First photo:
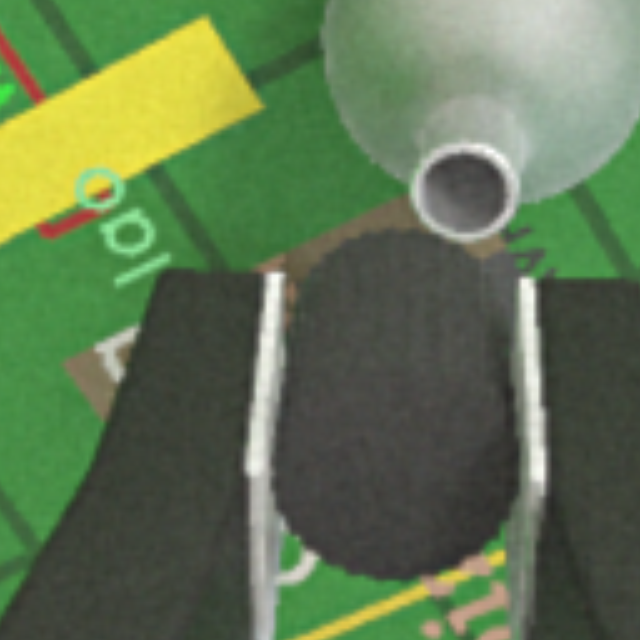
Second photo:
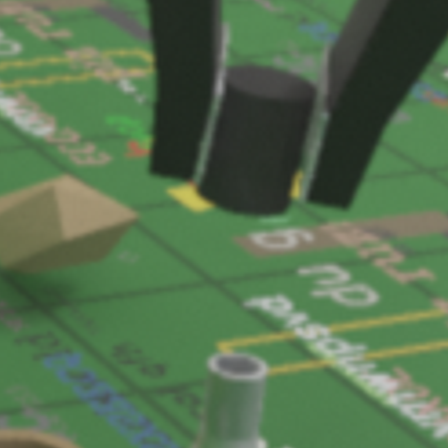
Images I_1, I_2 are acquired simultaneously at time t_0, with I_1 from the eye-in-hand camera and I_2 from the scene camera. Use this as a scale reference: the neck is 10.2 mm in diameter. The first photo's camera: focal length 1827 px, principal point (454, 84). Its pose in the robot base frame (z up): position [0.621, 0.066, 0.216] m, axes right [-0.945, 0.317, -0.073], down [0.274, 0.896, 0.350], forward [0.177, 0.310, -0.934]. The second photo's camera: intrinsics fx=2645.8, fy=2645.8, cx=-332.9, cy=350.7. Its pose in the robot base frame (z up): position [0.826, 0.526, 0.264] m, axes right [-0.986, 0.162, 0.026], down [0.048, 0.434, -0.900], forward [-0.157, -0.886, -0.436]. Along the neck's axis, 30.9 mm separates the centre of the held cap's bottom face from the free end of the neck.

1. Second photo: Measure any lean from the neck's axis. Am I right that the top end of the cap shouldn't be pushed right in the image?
Yes
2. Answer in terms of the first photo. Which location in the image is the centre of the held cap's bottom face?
(399, 324)
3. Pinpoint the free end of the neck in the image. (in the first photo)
(464, 193)
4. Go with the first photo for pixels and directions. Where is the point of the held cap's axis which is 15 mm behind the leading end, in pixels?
(396, 425)
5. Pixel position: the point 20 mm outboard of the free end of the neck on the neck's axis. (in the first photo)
(447, 289)
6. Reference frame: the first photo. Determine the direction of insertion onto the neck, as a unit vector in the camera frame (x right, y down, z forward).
[0.07, -0.35, 0.93]
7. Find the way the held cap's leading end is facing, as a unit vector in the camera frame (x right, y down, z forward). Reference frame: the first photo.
[-0.02, -0.35, 0.94]
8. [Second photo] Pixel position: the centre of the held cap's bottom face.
(241, 197)
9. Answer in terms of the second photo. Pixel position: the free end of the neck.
(237, 365)
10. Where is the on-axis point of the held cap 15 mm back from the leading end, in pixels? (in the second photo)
(260, 117)
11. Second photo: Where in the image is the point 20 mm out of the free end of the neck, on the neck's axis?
(251, 262)
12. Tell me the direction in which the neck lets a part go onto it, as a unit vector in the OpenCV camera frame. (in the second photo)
[-0.03, 0.90, 0.44]
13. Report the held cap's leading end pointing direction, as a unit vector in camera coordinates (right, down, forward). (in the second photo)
[-0.11, 0.89, 0.45]
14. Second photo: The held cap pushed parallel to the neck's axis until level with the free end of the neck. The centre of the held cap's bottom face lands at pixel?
(221, 357)
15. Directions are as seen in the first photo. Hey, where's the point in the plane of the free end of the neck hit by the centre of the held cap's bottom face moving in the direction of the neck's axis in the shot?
(433, 168)
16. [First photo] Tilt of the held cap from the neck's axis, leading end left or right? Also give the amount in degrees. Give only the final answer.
5° left
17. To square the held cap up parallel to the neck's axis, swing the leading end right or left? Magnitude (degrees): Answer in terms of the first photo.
5° right
